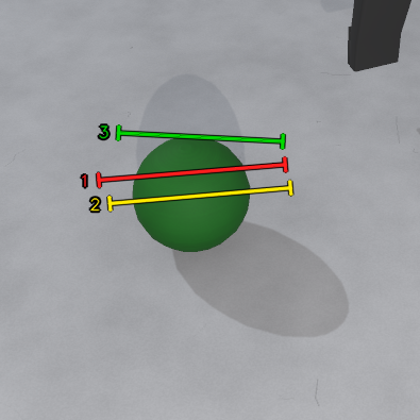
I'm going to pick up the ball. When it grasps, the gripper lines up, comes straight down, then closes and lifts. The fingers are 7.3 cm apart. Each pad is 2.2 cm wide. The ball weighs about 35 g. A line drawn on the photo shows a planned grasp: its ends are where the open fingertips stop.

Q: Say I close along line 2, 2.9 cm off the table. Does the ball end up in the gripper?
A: Yes.
